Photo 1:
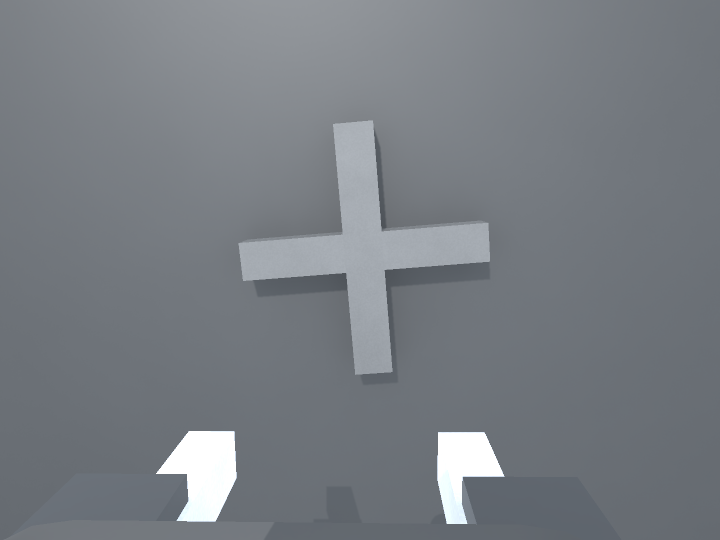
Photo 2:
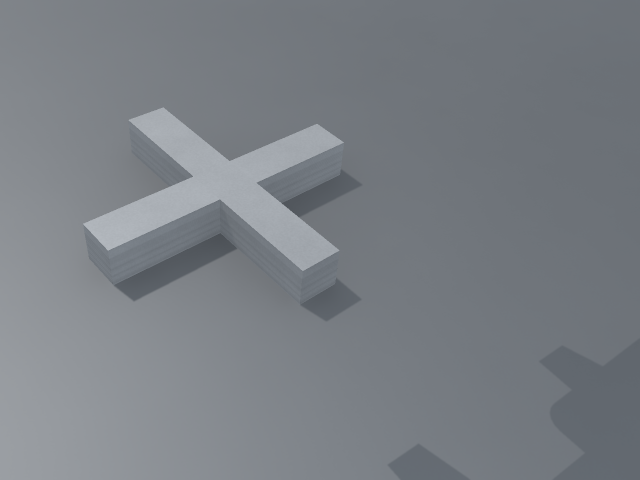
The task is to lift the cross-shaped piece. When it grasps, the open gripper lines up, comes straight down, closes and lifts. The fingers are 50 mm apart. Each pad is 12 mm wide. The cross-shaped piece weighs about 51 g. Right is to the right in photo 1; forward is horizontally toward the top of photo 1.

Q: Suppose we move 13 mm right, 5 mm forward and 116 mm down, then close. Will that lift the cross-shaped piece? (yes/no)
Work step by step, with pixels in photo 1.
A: Open fingertips: (329, 321) and (437, 320)
Their height above the table: 7 mm
Way in: clear.
The fingers overlap it by 10 mm from their tips.
Width at the pads: 18 mm
Once gripped, the pads press on it head-on.
Weight: about 51 g
Center of mass: (364, 250), 34 mm horizontally from the middle of where it's gripped
The pads can hold that.
Answer: yes
